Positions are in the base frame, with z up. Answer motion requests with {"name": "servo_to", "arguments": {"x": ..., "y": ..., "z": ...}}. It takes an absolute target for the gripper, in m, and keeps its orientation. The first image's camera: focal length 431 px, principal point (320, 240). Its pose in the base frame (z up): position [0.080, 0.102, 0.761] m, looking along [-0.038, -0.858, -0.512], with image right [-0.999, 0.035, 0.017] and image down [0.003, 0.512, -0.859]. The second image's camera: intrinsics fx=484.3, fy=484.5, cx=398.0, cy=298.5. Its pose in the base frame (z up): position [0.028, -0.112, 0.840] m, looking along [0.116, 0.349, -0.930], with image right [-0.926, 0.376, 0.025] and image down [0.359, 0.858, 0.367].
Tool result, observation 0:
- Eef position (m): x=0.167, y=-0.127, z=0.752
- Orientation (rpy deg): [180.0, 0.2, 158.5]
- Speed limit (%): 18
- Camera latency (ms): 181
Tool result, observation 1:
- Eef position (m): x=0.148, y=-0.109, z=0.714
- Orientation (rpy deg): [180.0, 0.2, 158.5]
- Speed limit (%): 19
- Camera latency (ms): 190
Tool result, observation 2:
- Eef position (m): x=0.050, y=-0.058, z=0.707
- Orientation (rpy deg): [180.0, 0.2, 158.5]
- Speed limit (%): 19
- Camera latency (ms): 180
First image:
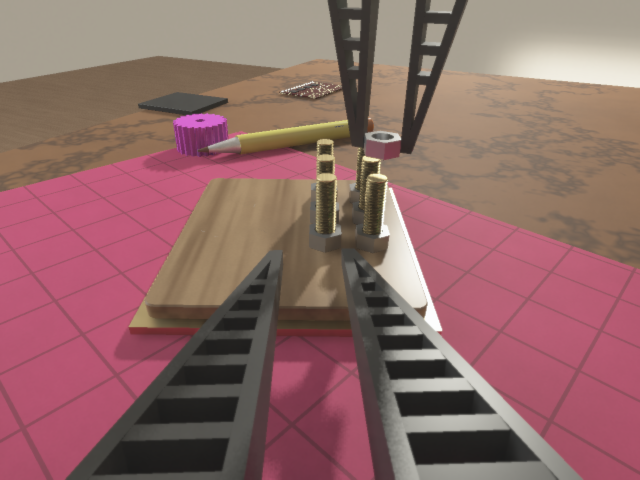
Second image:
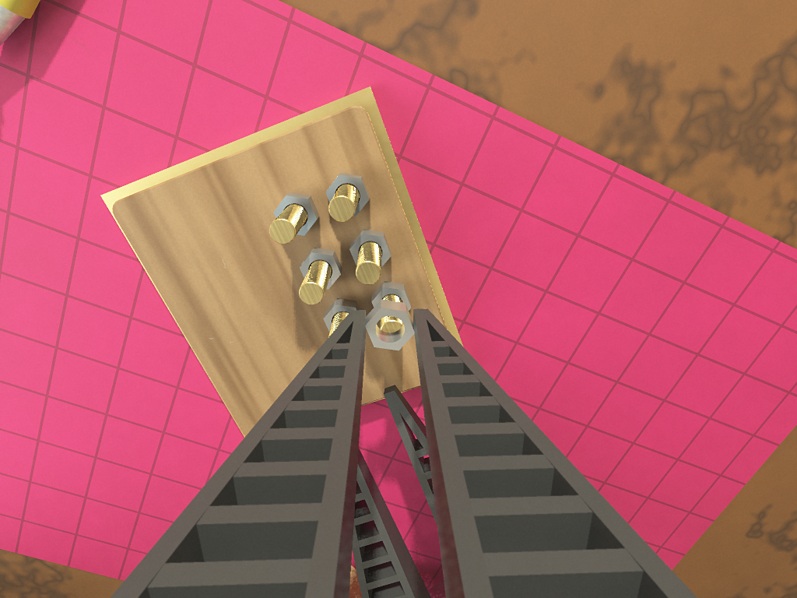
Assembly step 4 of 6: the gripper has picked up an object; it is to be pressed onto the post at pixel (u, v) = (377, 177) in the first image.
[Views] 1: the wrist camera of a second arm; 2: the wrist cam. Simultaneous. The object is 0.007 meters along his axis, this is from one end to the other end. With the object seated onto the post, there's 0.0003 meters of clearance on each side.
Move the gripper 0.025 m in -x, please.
{"name": "servo_to", "arguments": {"x": 0.025, "y": -0.058, "z": 0.707}}
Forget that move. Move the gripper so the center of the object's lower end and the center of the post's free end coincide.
{"name": "servo_to", "arguments": {"x": 0.052, "y": -0.051, "z": 0.700}}
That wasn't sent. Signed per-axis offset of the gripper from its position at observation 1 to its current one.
x=-0.098, y=0.051, z=-0.007
